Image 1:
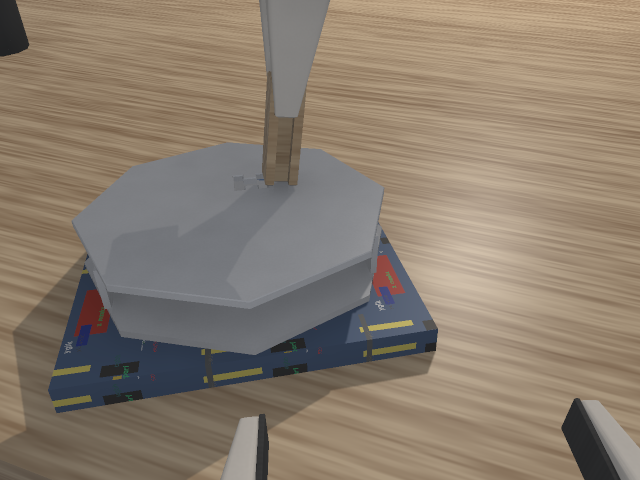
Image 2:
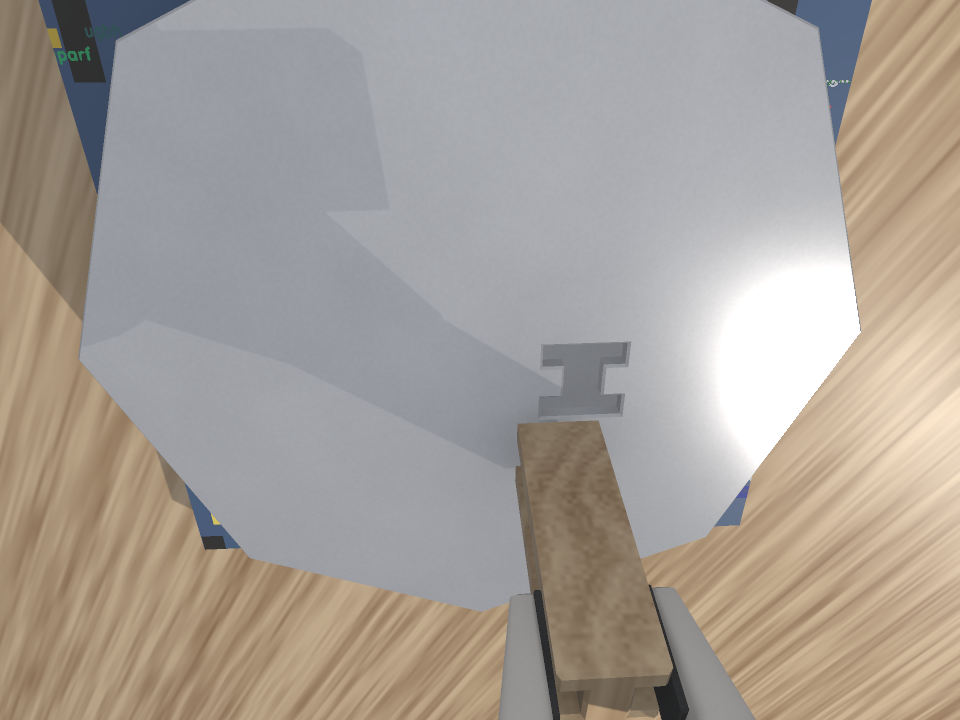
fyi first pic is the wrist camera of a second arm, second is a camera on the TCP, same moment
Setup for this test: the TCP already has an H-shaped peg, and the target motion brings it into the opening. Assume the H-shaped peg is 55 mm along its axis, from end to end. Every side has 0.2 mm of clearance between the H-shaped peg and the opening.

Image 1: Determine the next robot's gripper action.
Tilt the H-shaped peg's tail end 7.0 degrees left, pivoting on its leading end. Move the H-shaped peg 15 mm left and 4 mm away from the camera. Then push it straight in.
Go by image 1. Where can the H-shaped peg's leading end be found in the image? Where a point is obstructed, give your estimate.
x=279, y=178
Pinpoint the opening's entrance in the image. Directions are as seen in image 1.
x=250, y=181
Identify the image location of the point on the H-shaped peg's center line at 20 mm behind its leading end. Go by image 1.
x=281, y=143
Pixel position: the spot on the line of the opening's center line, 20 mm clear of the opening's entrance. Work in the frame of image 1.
x=247, y=147
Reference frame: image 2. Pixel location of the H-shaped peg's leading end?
x=554, y=449
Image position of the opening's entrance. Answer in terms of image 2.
x=583, y=382
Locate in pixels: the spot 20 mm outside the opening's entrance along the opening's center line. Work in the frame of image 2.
x=604, y=438
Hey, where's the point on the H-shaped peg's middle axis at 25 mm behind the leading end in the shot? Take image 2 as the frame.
x=574, y=543
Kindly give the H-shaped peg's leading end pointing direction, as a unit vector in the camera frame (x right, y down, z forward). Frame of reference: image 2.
[-0.05, -0.60, 0.80]
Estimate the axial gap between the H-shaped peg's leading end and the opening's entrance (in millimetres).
3
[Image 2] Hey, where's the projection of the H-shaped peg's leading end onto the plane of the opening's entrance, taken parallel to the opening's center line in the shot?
x=553, y=441
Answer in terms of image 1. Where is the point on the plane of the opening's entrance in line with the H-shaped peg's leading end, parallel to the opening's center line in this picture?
x=279, y=183
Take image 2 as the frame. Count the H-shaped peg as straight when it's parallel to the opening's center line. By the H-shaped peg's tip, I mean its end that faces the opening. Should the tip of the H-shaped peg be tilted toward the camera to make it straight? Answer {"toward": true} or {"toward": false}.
{"toward": false}
